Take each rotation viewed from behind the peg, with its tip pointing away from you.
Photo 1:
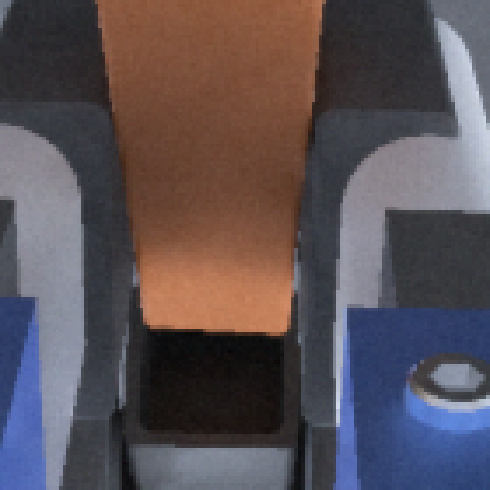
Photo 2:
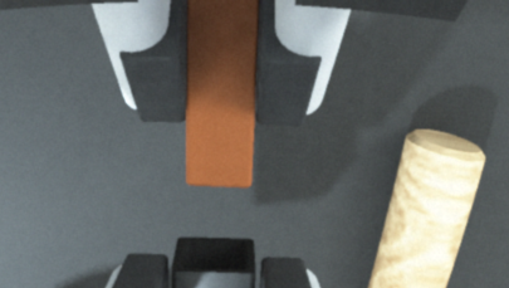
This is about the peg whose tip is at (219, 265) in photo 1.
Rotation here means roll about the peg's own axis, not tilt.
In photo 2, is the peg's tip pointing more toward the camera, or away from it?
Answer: away

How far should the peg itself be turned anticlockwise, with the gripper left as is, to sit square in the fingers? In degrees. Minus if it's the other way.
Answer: 2
